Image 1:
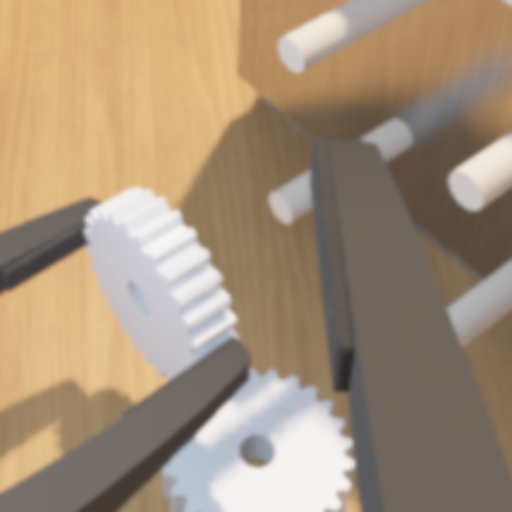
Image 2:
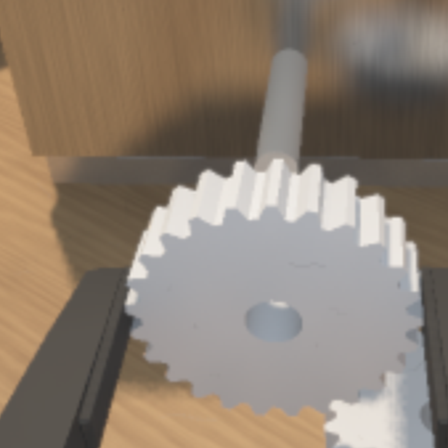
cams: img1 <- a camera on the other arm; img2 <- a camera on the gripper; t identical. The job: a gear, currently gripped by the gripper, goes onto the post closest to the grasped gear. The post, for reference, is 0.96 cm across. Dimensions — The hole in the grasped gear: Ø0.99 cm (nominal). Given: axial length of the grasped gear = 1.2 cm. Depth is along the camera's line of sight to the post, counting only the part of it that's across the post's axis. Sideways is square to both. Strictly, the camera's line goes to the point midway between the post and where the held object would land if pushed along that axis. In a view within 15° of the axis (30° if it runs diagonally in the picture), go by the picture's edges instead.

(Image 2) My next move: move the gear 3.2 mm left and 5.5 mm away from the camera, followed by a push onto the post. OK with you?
Yes. It's already straight, so go ahead.
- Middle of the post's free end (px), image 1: x=280, y=208
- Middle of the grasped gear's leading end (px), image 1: x=177, y=275
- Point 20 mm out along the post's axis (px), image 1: x=225, y=243
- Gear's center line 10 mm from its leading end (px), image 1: x=145, y=294
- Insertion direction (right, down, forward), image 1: [0.79, -0.40, 0.47]
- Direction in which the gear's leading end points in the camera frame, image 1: [0.80, -0.39, 0.46]
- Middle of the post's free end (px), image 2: x=276, y=169
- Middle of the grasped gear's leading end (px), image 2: x=280, y=273
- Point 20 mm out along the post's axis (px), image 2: x=268, y=226
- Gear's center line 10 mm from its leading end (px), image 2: x=274, y=312
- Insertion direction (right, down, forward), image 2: [0.02, -0.60, 0.80]
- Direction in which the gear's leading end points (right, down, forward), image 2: [0.03, -0.60, 0.80]
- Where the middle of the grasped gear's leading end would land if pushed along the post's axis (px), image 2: x=292, y=151
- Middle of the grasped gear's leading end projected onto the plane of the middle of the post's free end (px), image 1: x=290, y=204
